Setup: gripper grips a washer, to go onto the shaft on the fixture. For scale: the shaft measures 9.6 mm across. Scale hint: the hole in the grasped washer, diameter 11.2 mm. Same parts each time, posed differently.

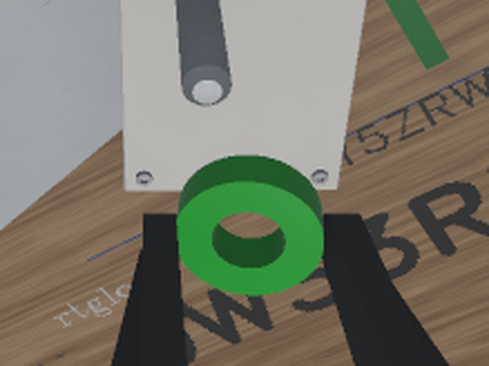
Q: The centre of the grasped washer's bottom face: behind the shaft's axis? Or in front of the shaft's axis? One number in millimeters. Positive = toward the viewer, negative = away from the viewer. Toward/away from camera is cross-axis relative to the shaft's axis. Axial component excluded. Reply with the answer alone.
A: -1.1

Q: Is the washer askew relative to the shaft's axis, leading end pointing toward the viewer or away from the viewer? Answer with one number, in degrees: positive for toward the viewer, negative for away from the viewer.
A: -5

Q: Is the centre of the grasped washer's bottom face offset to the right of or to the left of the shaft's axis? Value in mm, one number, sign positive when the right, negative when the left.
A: 4.6
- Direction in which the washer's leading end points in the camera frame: [0.14, -0.50, 0.86]

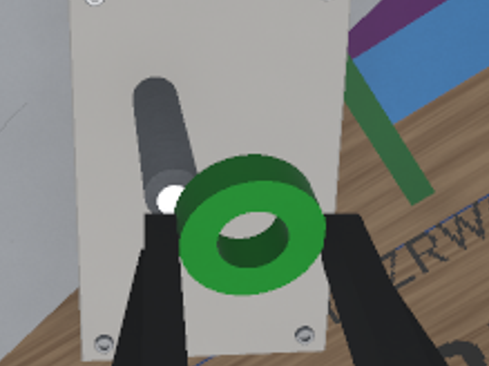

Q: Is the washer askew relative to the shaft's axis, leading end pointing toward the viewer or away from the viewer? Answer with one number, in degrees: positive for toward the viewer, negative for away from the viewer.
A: 10

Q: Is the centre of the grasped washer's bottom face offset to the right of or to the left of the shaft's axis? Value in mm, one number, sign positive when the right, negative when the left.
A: 10.5
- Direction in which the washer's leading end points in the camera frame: [-0.10, -0.49, 0.87]

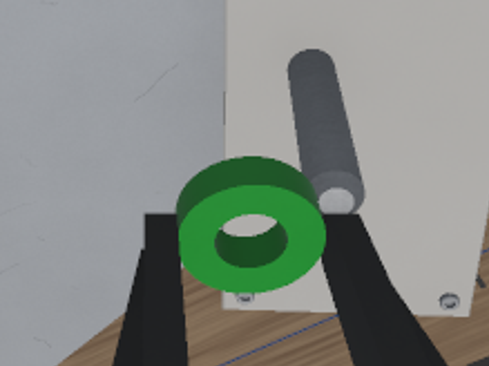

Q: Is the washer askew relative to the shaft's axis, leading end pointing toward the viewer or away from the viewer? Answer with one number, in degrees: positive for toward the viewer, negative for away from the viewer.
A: 5

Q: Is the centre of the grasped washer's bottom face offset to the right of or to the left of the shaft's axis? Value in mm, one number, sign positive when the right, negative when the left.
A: -14.3
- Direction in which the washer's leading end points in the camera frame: [0.00, -0.53, 0.85]

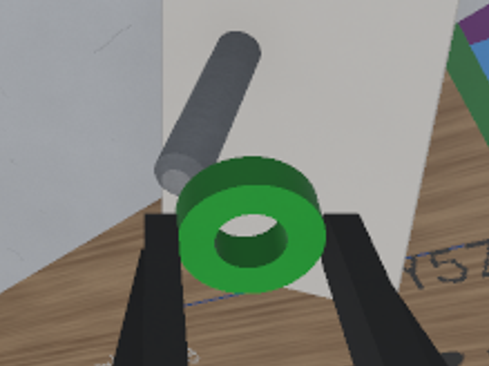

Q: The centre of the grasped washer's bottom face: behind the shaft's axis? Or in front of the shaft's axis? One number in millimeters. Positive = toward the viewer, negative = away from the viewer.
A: 5.6

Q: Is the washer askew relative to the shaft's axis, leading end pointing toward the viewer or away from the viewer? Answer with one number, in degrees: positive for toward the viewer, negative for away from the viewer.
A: -5

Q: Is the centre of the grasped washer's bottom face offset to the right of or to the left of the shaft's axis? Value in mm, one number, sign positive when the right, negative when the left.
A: 12.2
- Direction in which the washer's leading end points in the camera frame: [0.00, -0.53, 0.85]

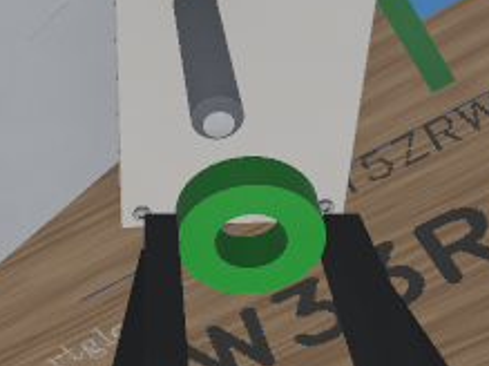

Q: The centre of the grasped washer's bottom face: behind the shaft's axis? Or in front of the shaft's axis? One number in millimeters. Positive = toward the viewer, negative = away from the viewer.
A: -2.3

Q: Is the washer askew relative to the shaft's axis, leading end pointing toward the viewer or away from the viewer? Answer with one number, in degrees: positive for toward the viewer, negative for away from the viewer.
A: -1

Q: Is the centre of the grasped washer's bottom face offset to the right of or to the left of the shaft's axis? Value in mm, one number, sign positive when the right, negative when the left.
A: 1.6
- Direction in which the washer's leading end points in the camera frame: [0.00, -0.53, 0.85]

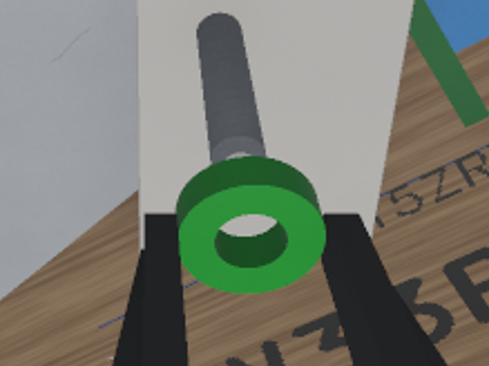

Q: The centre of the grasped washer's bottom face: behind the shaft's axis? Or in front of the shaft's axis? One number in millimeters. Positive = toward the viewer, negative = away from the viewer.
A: 0.0

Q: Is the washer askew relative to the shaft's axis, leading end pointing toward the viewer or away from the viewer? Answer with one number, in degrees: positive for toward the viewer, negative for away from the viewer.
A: 0

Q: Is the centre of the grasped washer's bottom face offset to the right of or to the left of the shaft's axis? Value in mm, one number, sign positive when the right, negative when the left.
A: 0.0
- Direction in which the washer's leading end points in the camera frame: [0.00, -0.53, 0.85]
